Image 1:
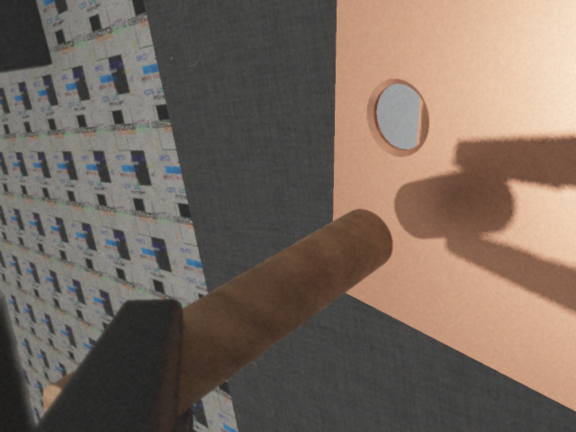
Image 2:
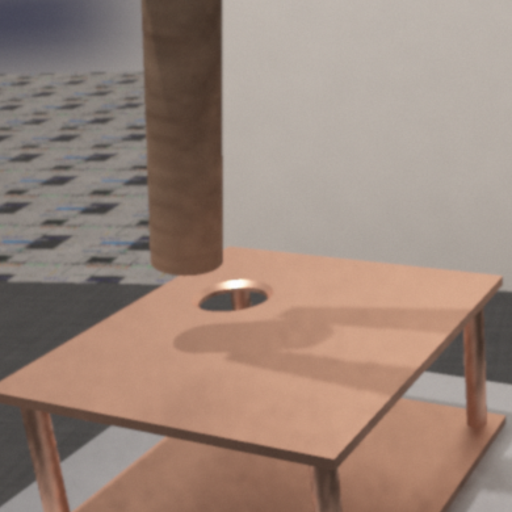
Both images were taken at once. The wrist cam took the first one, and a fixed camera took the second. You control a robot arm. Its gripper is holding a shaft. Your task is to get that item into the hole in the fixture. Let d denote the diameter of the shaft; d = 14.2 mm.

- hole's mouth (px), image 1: (396, 118)
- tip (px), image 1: (365, 238)
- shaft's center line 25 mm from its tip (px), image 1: (297, 283)
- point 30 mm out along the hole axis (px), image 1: (305, 146)
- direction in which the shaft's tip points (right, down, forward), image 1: [0.63, -0.33, 0.70]
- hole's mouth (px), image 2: (232, 295)
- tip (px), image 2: (187, 260)
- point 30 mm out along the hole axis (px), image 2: (216, 168)
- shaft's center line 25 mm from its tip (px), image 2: (184, 140)
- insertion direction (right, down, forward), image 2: [0.05, 0.93, 0.37]
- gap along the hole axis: 17.7 mm
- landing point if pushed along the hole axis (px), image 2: (198, 340)
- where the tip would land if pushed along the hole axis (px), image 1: (413, 215)
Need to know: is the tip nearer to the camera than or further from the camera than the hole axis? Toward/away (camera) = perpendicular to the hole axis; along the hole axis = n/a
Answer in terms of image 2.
nearer
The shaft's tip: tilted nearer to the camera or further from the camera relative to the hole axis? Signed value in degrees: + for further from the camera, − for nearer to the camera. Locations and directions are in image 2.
5
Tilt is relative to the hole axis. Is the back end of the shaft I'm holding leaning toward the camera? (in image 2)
Yes.
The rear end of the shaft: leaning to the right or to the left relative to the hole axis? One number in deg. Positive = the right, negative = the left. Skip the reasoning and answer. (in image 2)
7
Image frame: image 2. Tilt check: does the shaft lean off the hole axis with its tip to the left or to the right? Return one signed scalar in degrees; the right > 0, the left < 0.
-7
